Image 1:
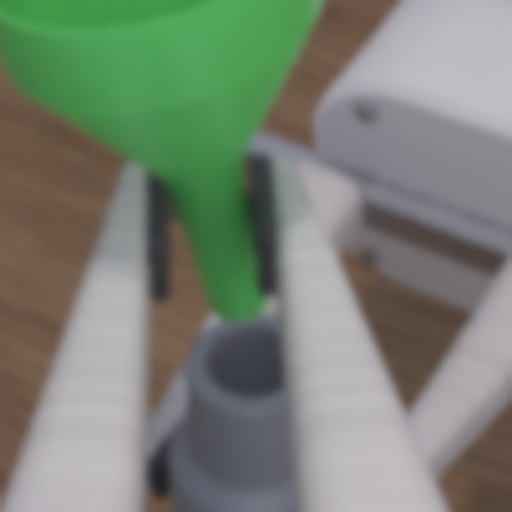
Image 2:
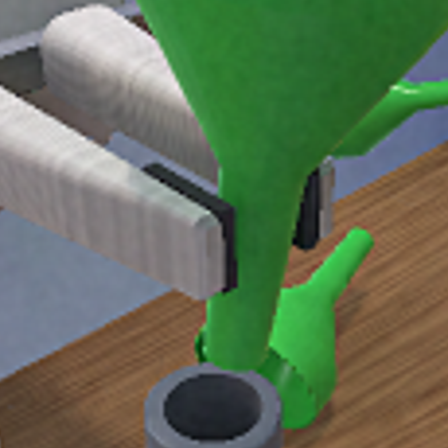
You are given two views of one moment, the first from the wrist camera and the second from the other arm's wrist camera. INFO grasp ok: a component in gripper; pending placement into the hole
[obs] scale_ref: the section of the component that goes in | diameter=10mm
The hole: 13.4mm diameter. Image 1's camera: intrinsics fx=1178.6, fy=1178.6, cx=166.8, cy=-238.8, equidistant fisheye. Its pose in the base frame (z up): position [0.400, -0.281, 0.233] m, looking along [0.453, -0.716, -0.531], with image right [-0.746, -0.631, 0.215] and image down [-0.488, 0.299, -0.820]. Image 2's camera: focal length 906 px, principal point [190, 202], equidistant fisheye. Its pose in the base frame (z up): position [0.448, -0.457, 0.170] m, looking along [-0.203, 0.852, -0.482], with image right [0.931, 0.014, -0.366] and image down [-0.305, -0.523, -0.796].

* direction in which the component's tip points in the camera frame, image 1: [0.22, 0.92, 0.33]
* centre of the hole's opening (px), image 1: [253, 361]
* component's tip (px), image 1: [239, 300]
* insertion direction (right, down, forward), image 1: [0.05, 0.94, 0.35]
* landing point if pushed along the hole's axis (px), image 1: [239, 348]
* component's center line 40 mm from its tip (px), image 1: [174, 68]
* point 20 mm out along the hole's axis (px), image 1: [253, 262]
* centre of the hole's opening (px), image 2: [213, 406]
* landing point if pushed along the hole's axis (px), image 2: [234, 410]
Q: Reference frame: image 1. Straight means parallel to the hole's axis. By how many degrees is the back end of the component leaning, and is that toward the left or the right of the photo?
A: 10°, toward the left.
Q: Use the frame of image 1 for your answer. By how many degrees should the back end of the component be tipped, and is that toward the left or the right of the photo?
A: 10°, toward the right.
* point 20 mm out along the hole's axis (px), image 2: [209, 287]
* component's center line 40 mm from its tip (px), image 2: [281, 45]
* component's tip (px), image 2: [234, 353]
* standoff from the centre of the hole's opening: 10.2 mm
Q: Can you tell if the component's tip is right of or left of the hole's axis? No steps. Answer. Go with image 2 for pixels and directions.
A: right
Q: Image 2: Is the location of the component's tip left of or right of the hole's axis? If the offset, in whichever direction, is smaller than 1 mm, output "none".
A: right
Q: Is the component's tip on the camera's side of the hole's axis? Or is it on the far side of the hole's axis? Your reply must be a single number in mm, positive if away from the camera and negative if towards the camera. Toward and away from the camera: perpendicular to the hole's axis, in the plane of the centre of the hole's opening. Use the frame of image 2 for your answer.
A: -0.8
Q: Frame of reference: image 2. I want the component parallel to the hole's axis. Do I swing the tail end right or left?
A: left
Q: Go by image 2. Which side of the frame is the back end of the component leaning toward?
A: Right
